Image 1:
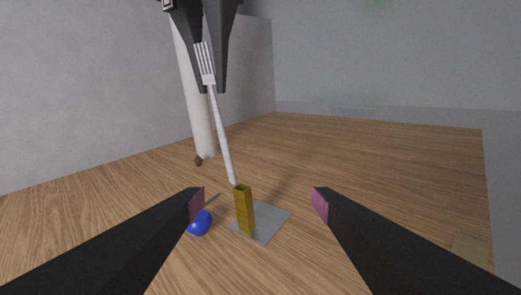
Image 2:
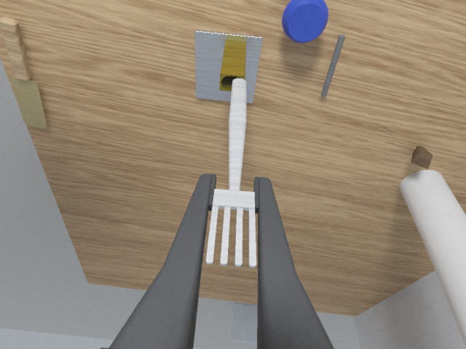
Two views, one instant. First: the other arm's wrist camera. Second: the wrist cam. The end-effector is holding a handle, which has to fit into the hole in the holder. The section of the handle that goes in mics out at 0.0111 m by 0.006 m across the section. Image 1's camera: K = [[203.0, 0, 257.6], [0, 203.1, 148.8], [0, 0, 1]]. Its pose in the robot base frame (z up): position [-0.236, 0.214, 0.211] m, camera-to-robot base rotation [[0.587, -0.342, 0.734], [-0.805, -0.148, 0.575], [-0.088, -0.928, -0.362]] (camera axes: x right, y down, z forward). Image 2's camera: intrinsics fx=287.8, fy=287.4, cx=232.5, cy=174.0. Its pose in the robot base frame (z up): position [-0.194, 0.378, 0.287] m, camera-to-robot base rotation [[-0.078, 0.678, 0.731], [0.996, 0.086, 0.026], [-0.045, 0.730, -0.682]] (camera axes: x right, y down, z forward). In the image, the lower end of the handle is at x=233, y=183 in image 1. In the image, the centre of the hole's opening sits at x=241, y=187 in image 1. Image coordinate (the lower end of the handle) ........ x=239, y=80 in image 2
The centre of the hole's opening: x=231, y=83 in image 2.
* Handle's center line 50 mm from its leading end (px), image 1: x=225, y=148
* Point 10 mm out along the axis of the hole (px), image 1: x=240, y=180
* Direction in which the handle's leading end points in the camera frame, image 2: [0.04, -0.66, 0.75]
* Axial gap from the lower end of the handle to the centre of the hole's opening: 7.7 mm
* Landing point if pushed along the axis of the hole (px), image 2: x=239, y=75
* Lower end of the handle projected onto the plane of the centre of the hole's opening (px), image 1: x=234, y=189
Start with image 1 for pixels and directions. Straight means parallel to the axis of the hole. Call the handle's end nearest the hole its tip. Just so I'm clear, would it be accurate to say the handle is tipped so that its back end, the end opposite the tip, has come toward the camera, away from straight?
Yes
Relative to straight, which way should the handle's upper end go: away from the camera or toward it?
Its upper end should go away from the camera.
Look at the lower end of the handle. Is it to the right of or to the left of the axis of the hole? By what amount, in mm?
Left, 9.2 mm
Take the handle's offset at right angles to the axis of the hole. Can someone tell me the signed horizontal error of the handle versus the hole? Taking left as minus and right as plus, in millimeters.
-9.2 mm
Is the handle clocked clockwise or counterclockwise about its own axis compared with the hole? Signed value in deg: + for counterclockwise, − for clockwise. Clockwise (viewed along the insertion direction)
0
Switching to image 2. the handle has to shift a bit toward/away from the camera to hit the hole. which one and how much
away, 7.2 mm
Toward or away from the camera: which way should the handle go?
Away from the camera
